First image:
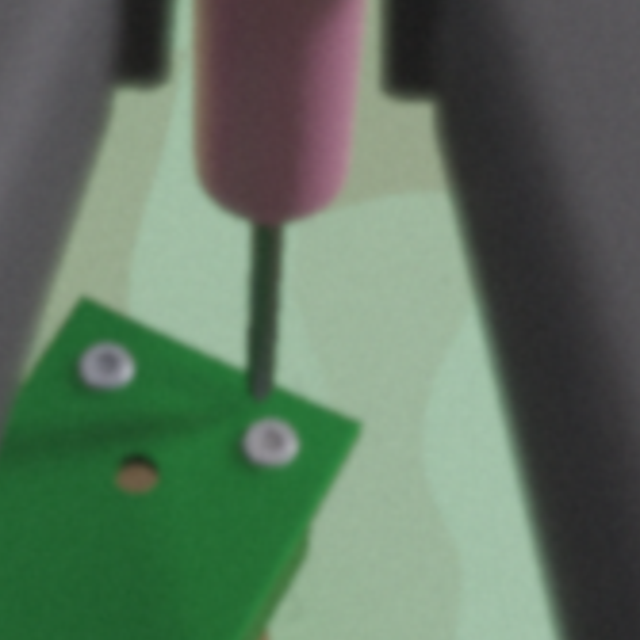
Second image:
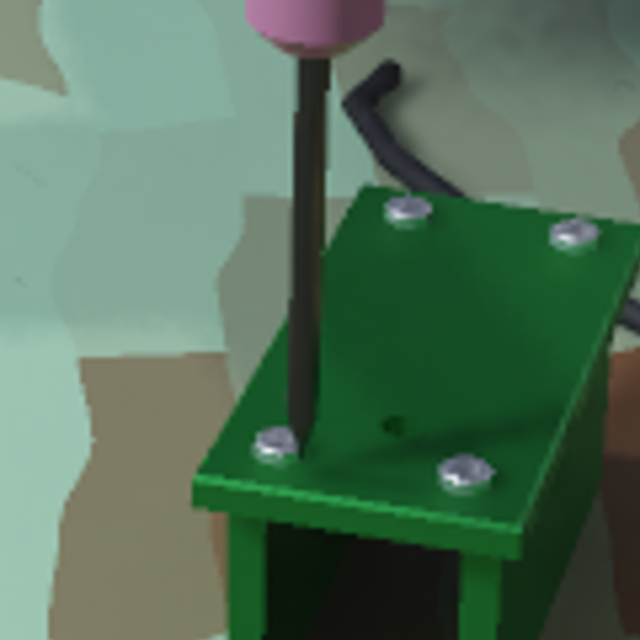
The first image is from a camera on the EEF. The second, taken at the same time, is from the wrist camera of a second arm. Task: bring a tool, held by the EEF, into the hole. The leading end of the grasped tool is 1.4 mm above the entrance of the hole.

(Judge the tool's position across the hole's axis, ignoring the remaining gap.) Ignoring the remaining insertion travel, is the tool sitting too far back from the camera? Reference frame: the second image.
No.
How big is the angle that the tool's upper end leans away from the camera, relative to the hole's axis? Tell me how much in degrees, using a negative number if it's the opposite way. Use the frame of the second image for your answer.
0
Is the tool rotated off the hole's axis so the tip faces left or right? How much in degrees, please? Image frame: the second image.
0 degrees
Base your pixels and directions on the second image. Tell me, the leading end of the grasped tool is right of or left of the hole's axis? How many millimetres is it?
8 mm left
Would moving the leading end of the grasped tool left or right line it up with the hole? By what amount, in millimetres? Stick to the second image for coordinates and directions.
8 mm right
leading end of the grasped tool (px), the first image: [259, 403]
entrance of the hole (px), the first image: [136, 472]
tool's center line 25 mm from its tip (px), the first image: [266, 246]
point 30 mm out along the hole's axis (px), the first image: [124, 290]
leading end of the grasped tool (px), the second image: [300, 456]
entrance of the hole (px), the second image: [403, 426]
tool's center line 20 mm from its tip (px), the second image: [308, 220]
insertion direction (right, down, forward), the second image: [-0.04, 0.86, 0.51]
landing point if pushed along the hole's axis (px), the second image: [300, 472]
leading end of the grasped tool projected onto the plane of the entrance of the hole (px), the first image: [258, 410]
